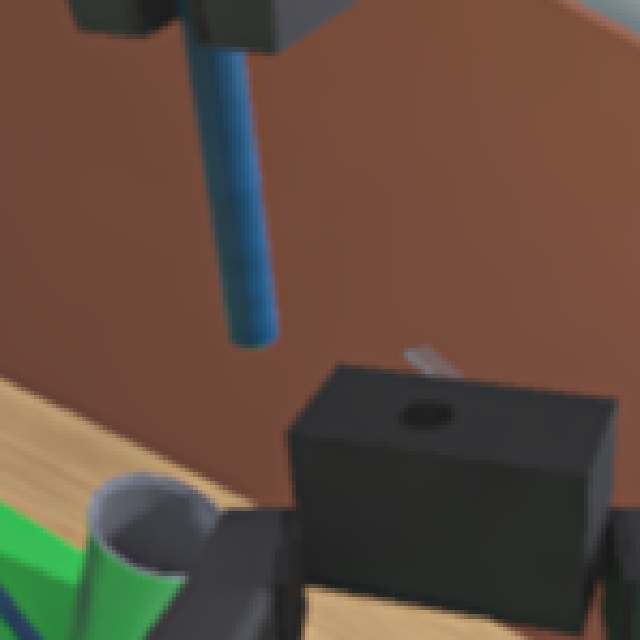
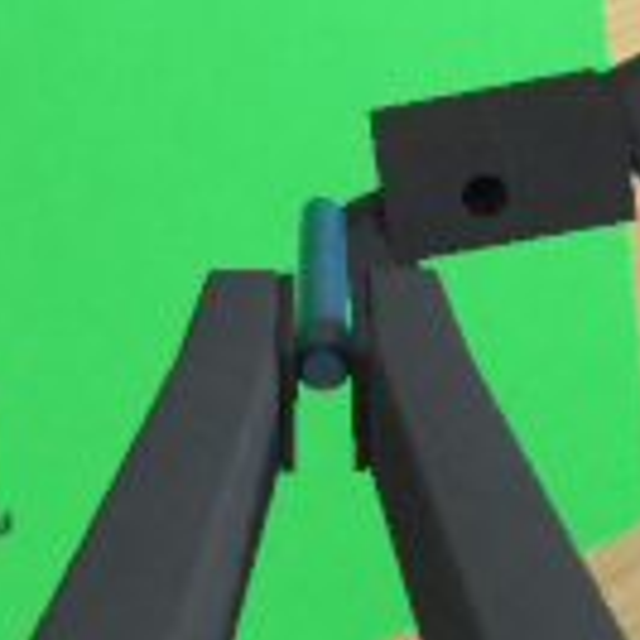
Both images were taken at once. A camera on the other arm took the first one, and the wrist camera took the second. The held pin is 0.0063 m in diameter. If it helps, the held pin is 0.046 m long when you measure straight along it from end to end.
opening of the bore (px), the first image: (426, 412)
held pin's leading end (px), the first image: (254, 341)
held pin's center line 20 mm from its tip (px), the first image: (232, 185)
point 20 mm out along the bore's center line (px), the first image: (418, 255)
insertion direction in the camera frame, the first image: [0.03, 0.82, 0.57]
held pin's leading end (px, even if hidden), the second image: (321, 215)
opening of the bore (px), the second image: (485, 197)
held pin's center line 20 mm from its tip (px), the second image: (322, 273)
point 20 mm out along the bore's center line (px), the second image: (503, 251)
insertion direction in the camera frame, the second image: [-0.01, -0.40, 0.92]
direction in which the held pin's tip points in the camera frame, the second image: [-0.01, -0.40, 0.92]
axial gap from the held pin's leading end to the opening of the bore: 4.5 mm
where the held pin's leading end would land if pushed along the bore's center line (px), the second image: (321, 203)
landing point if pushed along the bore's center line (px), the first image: (258, 373)
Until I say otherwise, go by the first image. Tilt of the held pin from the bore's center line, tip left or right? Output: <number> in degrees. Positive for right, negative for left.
0.0
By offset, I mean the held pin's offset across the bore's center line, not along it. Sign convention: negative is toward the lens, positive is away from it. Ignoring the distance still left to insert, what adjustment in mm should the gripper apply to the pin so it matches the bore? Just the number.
-12.9
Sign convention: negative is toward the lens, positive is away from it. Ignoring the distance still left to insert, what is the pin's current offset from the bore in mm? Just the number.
12.9
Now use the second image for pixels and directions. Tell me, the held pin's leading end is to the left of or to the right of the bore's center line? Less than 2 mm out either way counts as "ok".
left
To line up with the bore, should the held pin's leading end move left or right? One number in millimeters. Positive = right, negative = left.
+23.4
